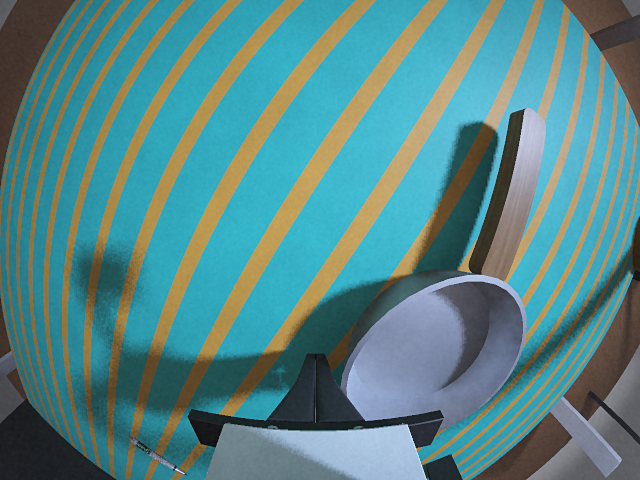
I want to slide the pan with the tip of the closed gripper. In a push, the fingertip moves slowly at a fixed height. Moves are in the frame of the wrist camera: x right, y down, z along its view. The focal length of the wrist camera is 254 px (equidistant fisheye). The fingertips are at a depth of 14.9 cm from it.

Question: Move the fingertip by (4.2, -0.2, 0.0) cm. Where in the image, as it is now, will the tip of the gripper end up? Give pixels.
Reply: (381, 350)

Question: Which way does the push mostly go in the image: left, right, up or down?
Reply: right

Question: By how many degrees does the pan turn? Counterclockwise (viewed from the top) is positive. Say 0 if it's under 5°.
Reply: 0
